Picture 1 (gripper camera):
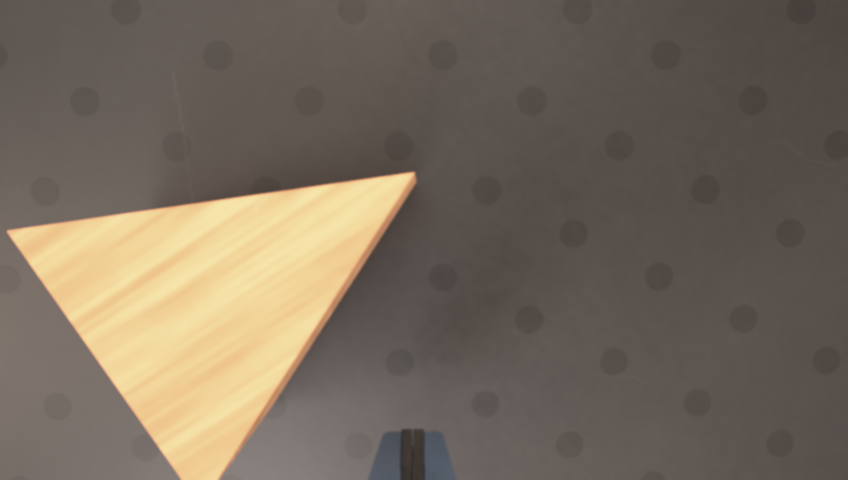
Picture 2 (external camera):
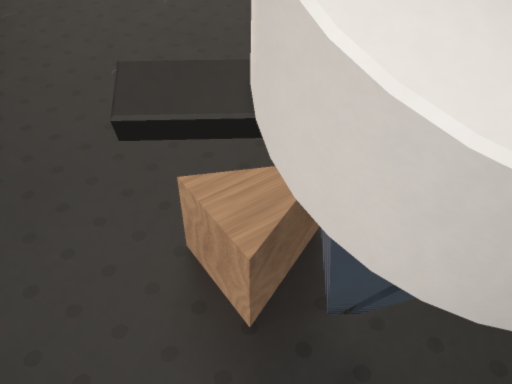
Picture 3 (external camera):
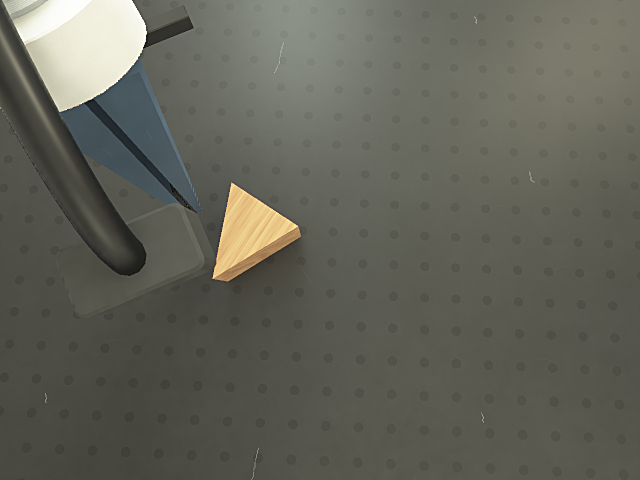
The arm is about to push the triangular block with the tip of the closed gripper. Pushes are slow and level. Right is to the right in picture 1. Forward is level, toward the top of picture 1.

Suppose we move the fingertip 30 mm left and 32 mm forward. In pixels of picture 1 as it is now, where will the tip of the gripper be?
[267, 295]

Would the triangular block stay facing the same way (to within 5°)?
Yes.
